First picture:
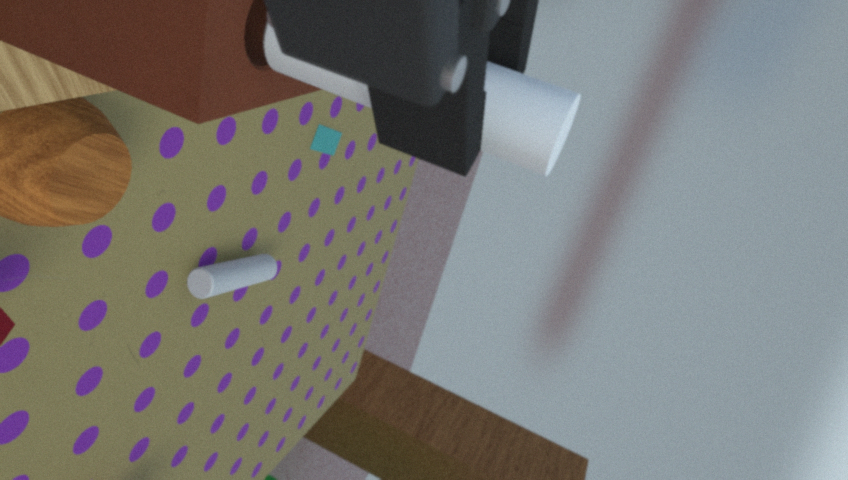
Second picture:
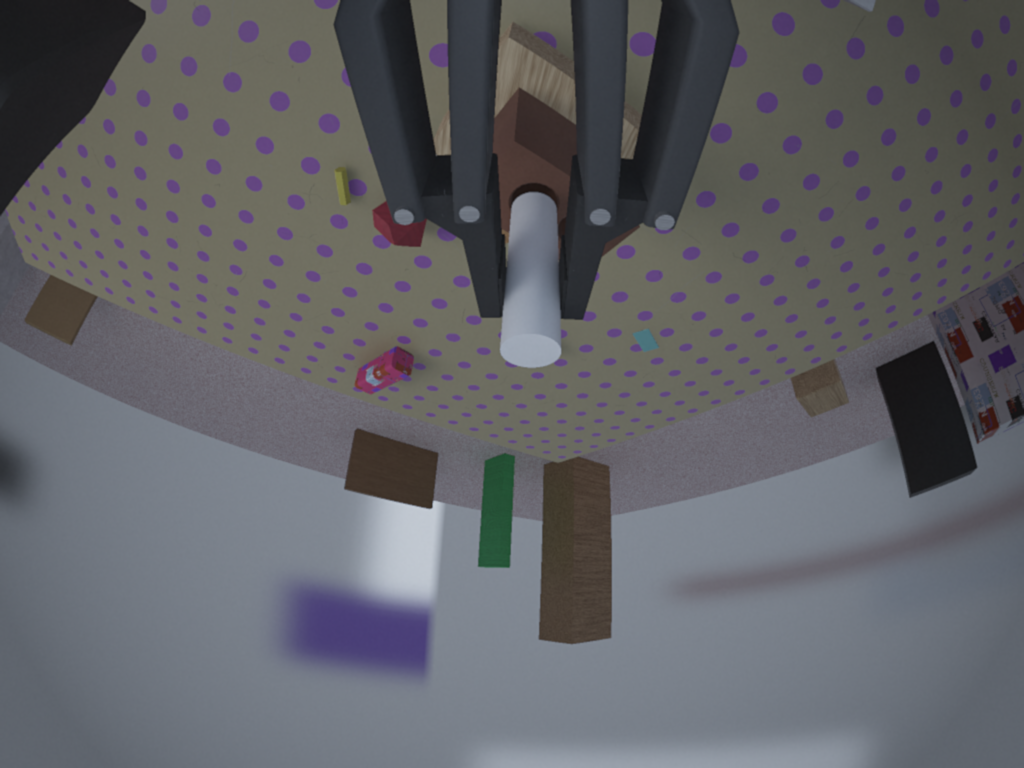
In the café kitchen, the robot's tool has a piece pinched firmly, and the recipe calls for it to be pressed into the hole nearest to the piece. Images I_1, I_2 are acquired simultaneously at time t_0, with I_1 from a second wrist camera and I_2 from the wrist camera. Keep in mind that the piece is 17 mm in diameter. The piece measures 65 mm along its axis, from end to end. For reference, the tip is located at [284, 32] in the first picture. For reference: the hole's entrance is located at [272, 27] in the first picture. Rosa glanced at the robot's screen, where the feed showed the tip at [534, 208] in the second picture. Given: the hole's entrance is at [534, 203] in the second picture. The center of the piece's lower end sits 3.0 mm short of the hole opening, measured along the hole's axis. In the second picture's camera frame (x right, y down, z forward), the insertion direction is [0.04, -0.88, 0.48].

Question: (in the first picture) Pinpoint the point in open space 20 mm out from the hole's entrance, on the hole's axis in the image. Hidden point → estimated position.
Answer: [350, 55]
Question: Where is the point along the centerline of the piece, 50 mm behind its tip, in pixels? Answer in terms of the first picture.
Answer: [491, 109]
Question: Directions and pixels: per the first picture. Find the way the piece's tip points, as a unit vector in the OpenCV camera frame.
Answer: [-0.89, -0.39, 0.24]
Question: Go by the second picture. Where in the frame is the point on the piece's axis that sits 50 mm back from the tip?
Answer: [531, 308]
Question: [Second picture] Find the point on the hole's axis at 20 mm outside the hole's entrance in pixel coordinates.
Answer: [533, 236]
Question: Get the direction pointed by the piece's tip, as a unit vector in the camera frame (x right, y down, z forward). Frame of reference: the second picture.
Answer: [0.05, -0.88, 0.48]
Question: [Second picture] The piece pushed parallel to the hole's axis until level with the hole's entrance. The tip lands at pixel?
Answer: [534, 204]
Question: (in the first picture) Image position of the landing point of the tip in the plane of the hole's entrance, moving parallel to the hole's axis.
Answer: [273, 28]
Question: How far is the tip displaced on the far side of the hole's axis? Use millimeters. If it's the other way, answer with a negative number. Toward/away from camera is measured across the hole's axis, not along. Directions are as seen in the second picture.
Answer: 0.4
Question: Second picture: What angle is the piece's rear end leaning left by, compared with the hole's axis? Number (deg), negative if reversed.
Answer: 0
